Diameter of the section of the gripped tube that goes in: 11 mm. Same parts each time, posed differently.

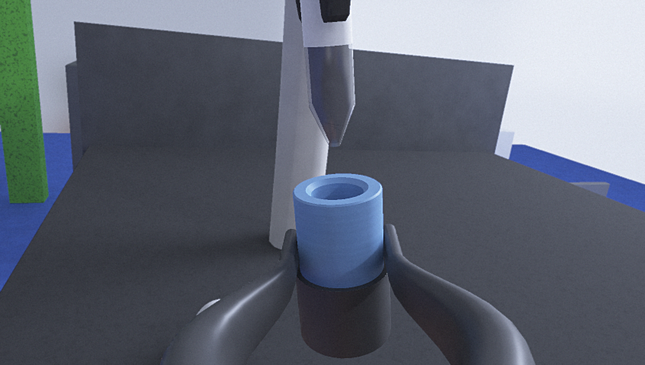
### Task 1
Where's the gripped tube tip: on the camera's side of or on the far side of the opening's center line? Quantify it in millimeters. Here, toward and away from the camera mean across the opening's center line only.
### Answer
0.0 mm

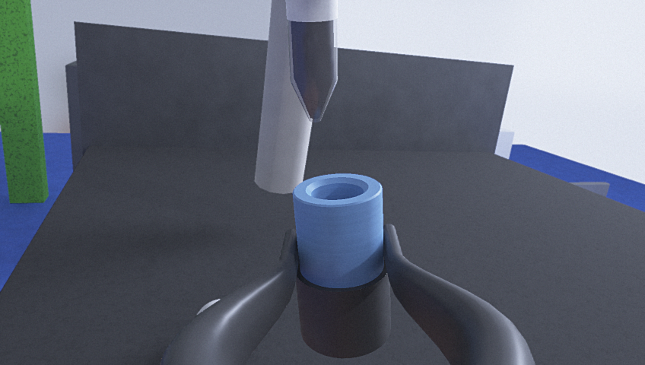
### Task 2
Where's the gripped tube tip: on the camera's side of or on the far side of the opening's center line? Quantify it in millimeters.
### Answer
Far side, 1.3 mm

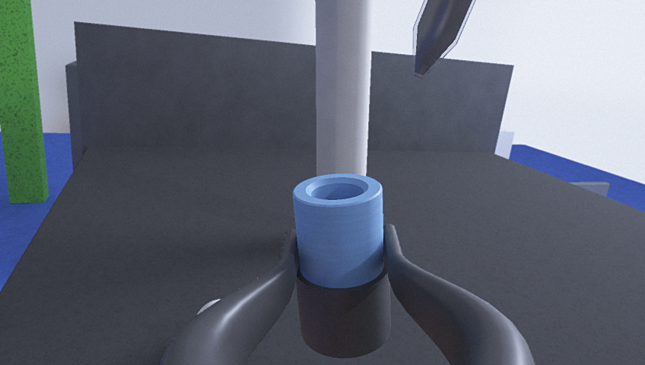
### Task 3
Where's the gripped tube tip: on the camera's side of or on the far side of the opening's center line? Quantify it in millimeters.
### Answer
Far side, 6.9 mm

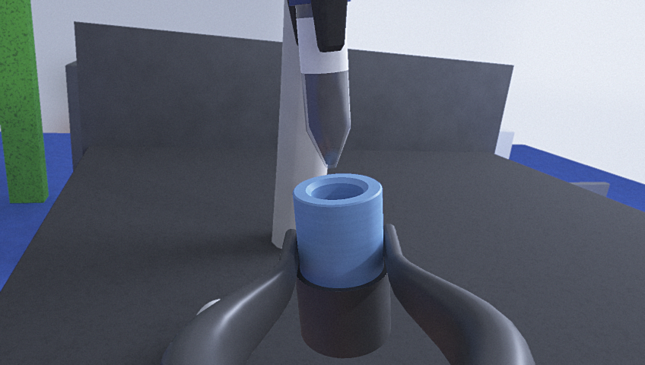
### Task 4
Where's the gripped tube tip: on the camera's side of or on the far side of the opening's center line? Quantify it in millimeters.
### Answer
Far side, 1.0 mm

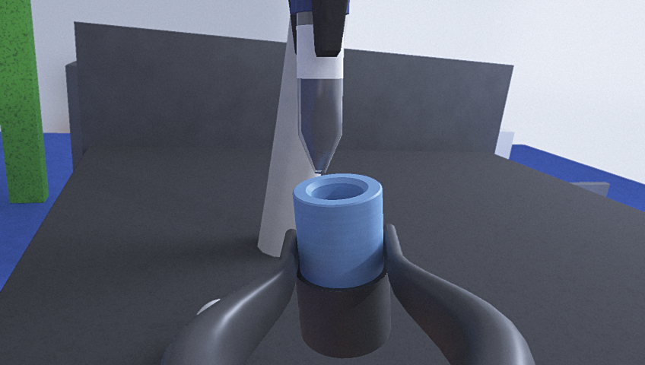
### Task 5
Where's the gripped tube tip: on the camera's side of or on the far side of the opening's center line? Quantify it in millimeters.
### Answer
Far side, 2.2 mm
